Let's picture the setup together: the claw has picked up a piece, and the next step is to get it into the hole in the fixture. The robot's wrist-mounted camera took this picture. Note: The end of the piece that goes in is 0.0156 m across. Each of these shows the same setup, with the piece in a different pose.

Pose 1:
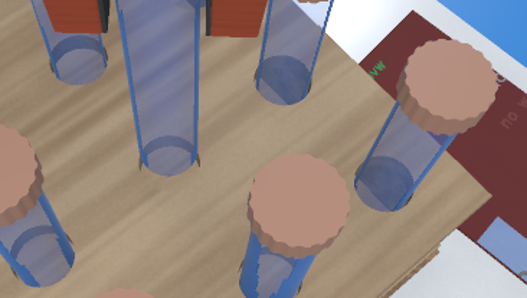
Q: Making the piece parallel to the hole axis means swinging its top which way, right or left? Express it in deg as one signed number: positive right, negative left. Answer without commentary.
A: 0
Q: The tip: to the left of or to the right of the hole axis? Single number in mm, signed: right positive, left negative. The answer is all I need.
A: 0.0
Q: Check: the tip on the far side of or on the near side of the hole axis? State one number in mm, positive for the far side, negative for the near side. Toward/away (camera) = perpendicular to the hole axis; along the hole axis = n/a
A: 0.0
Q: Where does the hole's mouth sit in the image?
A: (169, 162)

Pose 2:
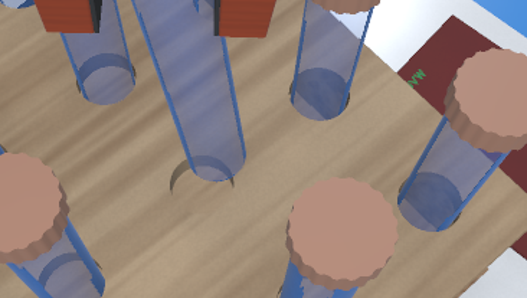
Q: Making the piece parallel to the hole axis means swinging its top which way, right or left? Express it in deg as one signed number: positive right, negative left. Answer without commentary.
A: 6
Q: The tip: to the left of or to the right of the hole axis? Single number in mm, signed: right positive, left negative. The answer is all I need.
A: 4.6
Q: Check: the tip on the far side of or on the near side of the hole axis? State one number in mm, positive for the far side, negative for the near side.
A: 6.9
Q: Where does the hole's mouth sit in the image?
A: (201, 184)

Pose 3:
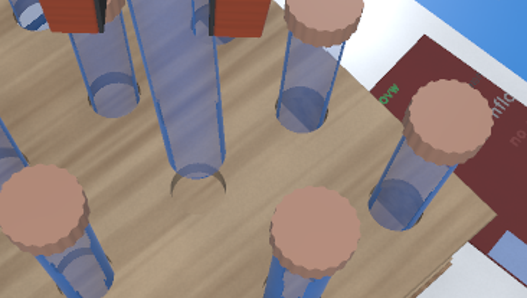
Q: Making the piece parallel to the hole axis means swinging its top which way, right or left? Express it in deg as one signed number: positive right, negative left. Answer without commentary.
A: 3
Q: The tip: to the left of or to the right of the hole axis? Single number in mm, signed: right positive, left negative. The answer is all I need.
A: 0.3
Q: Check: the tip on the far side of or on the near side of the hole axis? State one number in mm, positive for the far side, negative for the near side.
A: -1.8
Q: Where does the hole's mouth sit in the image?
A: (198, 188)

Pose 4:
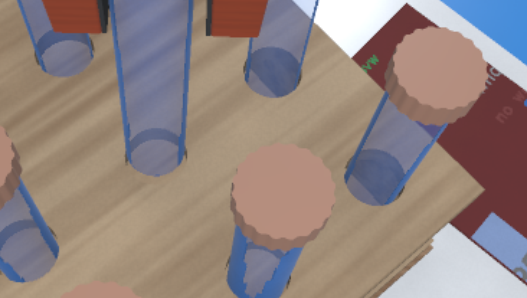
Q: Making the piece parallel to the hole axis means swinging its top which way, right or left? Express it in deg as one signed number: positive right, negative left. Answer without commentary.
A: -2
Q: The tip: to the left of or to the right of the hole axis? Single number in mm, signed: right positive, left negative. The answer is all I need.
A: -0.1
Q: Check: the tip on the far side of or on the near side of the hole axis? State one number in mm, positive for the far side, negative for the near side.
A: -0.3
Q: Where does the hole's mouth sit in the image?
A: (156, 156)
